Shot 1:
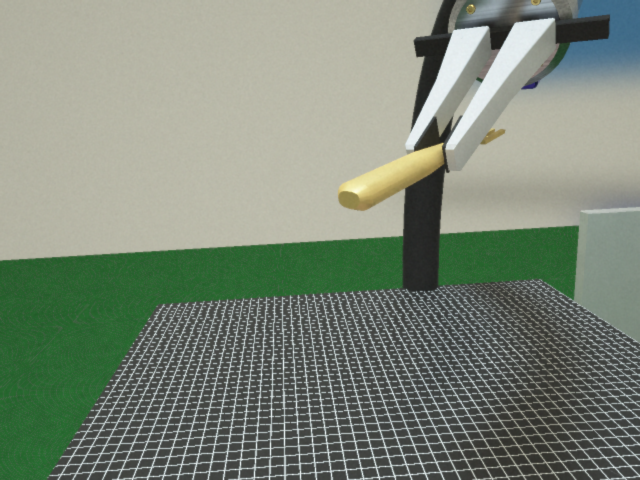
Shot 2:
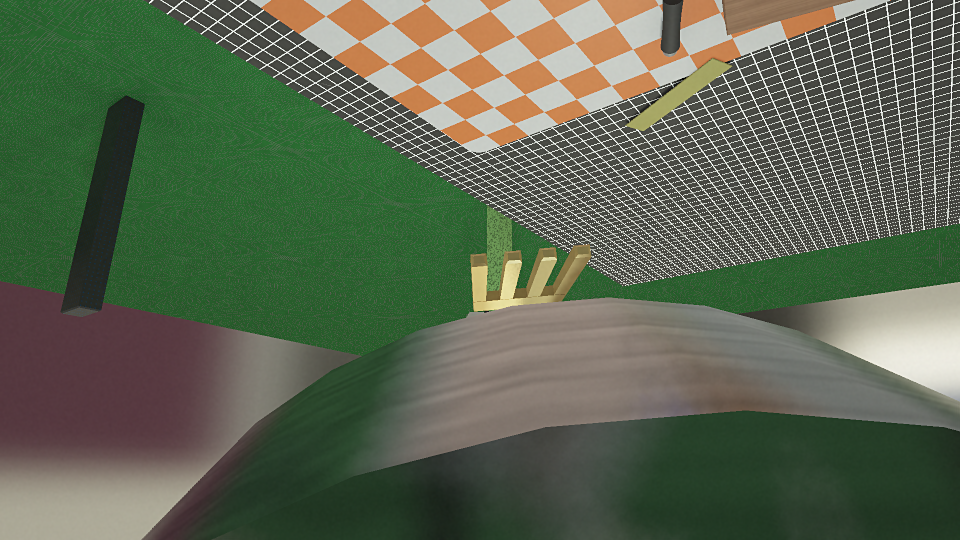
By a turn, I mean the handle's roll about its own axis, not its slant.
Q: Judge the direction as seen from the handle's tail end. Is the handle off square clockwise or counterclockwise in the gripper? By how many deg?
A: counterclockwise, 5 degrees

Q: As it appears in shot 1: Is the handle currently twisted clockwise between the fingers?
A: yes

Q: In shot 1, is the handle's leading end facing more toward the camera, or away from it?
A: toward

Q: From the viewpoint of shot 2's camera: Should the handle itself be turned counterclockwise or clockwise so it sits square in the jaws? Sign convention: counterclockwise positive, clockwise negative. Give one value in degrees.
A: -5
